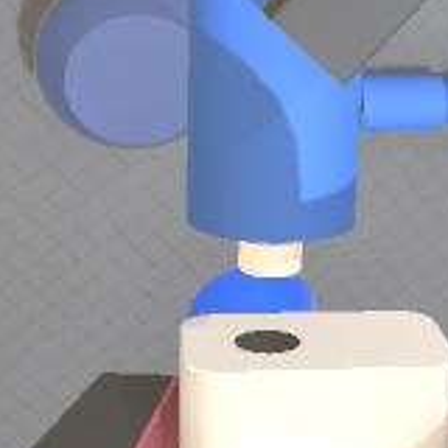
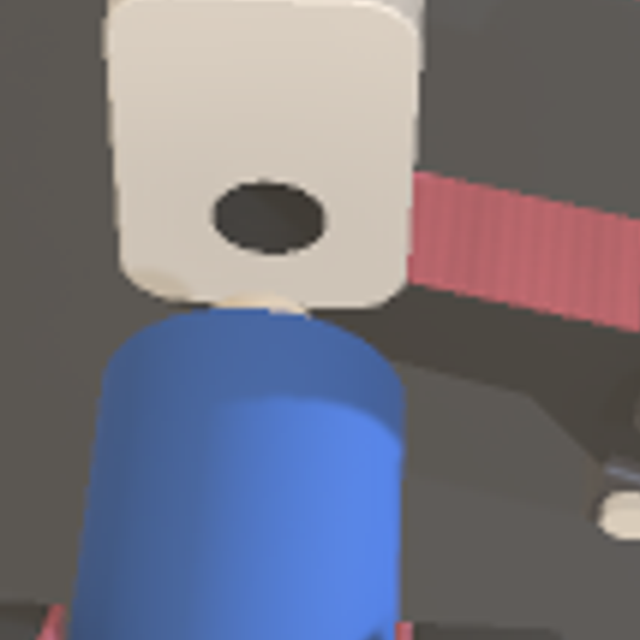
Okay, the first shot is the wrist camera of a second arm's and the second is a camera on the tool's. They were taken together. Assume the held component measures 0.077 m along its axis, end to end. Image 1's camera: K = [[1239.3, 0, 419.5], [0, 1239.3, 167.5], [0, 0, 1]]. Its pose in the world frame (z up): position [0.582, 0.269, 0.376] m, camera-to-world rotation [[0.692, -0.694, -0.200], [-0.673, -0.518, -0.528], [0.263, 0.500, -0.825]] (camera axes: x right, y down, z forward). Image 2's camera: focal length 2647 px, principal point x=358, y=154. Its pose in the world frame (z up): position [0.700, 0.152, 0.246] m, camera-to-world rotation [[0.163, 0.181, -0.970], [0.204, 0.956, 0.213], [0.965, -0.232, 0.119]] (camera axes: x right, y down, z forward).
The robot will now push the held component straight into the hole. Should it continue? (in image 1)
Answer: Yes. It's lined up and straight, so push it straight in.
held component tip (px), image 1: x=269, y=268
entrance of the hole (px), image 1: x=267, y=341
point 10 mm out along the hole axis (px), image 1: x=270, y=260
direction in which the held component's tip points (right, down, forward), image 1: [-0.05, 0.98, 0.21]
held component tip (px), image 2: x=259, y=324
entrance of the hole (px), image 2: x=269, y=218
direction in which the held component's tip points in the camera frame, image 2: [0.04, -0.76, 0.65]
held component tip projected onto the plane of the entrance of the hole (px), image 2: x=269, y=218
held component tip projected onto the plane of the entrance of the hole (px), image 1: x=267, y=341
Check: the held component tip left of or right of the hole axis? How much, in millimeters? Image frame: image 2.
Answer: 0.0 mm
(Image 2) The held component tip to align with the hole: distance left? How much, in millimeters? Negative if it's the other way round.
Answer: 0.0
